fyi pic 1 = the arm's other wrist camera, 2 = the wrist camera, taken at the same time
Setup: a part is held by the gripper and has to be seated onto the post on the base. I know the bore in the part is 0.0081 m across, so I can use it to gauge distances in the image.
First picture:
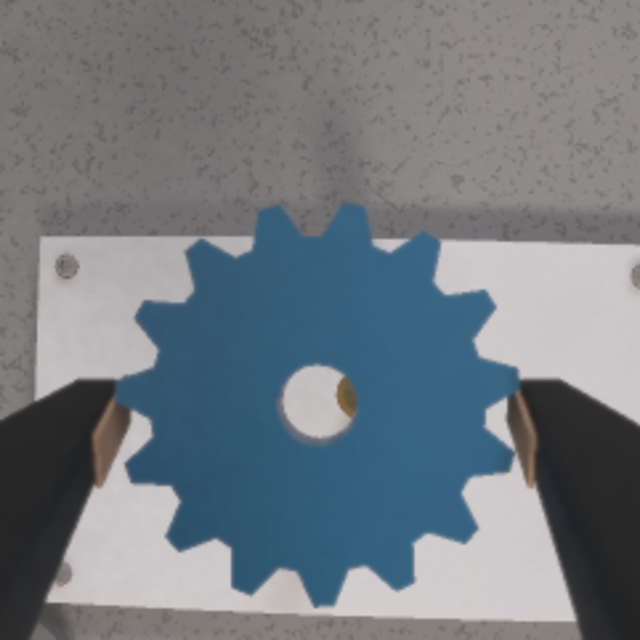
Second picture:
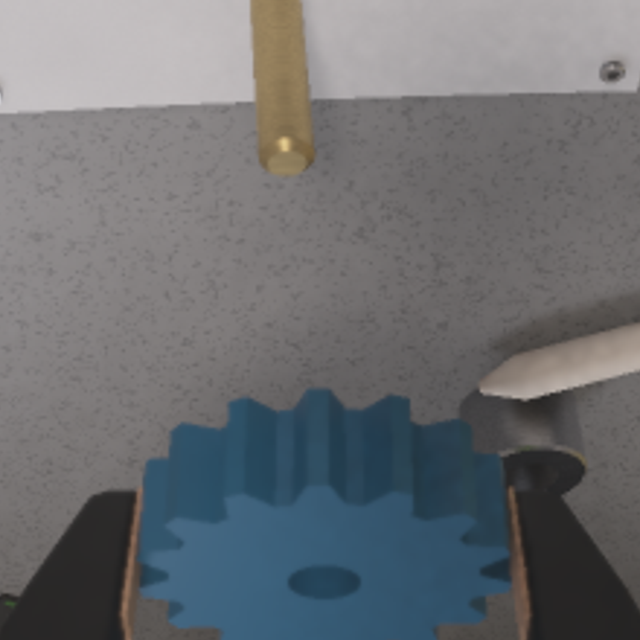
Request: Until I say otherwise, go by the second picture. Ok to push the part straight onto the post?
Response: No. Tilt the part's rear end 4° right and 3° farther from the camera, pivoting on its leading end. Move the part 1.5 mm left and 0.9 mm farther from the camera. Then push it straight on.
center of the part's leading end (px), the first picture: [320, 400]
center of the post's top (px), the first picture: [361, 394]
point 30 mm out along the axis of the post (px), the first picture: [346, 393]
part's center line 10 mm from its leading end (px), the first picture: [317, 404]
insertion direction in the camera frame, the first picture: [0.07, -0.01, 1.00]
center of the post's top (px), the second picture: [287, 164]
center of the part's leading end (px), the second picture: [324, 491]
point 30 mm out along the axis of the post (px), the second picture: [301, 350]
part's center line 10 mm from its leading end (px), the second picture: [324, 569]
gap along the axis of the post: 50.3 mm
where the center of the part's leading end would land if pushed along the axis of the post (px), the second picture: [298, 158]
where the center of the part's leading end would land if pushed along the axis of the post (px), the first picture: [351, 401]
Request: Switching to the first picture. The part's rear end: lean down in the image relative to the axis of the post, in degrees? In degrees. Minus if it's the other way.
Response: 2
